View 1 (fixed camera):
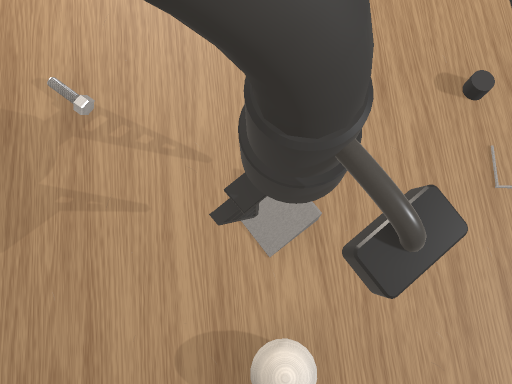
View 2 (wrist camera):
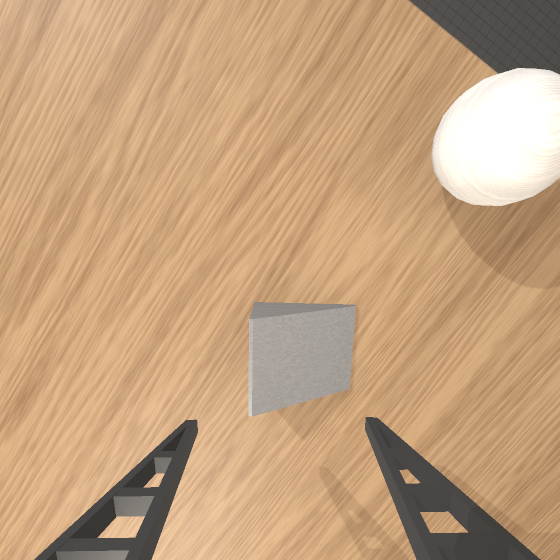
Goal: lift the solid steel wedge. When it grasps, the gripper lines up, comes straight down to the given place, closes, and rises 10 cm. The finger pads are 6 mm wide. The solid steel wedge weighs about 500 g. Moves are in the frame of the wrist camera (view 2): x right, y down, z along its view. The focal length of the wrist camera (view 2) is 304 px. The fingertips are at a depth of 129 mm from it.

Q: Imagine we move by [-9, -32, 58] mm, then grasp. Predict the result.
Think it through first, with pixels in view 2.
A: Open fingertips: [207, 327] and [323, 326]
Their height above the table: 4 mm
Way in: a finger hits the solid steel wedge at [325, 326].
Answer: A finger hits the solid steel wedge on the way in.
